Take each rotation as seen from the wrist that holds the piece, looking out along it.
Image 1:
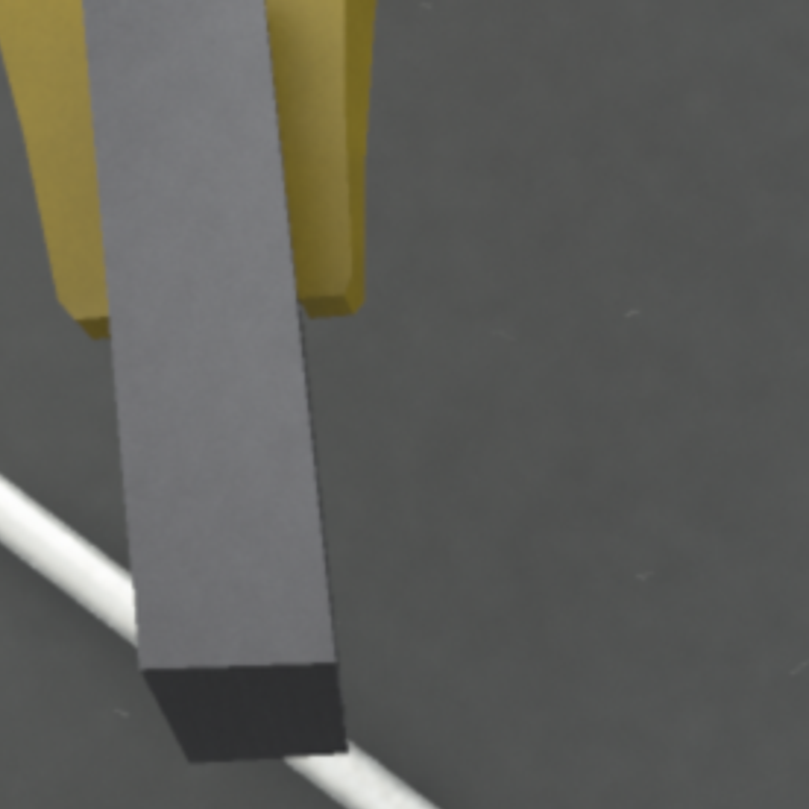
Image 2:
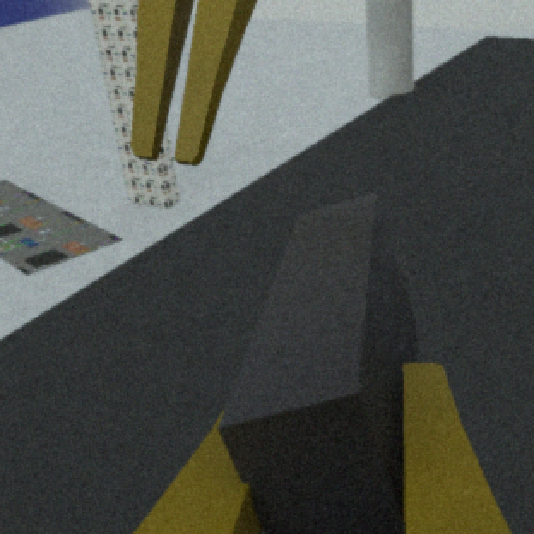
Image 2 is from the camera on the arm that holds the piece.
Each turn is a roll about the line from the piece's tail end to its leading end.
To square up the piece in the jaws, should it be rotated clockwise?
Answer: Yes
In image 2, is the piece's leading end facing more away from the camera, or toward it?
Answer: Away
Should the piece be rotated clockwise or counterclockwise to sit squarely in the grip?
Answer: Clockwise
